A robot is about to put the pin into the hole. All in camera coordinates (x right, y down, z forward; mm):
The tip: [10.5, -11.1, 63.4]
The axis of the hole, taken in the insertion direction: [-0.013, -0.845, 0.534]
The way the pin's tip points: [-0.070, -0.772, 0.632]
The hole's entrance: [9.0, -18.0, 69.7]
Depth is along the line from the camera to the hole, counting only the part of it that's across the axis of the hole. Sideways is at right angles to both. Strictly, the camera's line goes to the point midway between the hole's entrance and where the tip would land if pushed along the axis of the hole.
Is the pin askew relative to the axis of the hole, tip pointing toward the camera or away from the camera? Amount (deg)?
Away, 6°
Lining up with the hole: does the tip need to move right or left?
Left
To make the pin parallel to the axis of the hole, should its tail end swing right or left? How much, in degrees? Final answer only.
Left, 5°
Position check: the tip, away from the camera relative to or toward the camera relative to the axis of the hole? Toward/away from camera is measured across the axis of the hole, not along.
Toward
